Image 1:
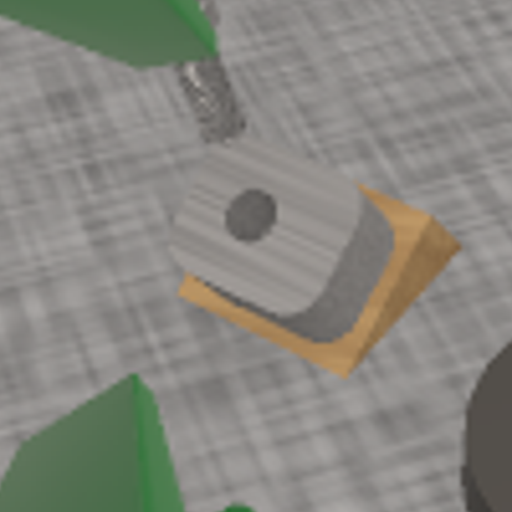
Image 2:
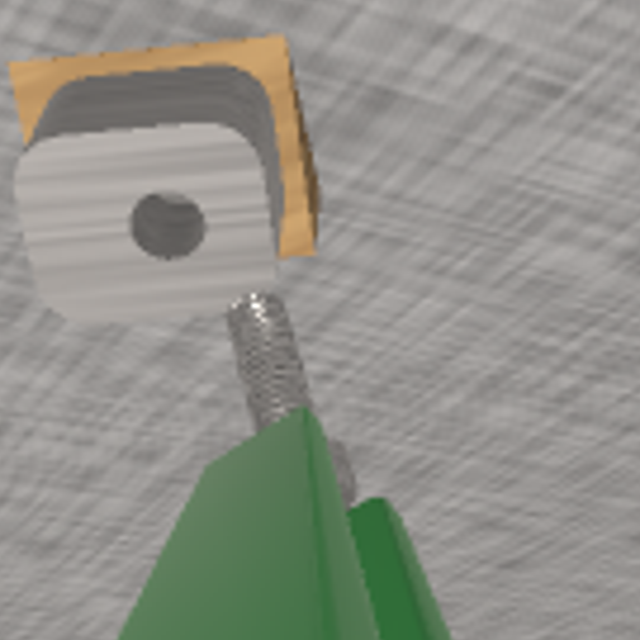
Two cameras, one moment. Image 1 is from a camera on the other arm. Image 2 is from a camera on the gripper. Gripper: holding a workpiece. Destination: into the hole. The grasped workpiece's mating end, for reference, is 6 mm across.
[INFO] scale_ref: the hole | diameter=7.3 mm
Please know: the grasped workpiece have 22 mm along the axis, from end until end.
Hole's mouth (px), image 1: (251, 216)
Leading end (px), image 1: (224, 132)
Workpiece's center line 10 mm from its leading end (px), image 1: (202, 73)
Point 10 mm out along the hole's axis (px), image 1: (224, 192)
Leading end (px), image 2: (254, 310)
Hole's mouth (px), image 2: (167, 225)
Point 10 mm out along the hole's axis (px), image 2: (154, 274)
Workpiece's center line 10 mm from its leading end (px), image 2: (278, 395)
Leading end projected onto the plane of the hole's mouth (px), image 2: (257, 293)
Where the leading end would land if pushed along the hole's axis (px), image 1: (233, 141)
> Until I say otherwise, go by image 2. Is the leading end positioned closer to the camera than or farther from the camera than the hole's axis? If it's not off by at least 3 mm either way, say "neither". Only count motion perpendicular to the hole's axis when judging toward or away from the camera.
Farther
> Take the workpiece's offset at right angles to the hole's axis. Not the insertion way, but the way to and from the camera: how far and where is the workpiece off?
5 mm too far from the camera
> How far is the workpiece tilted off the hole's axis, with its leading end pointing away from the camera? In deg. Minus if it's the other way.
-21
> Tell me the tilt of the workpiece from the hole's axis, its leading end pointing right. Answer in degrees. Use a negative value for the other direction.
-20
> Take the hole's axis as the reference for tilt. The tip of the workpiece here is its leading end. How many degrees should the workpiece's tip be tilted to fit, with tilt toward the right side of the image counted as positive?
20°
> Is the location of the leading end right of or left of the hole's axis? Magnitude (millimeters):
10 mm right
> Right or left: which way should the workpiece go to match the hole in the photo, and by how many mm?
Left, 10 mm
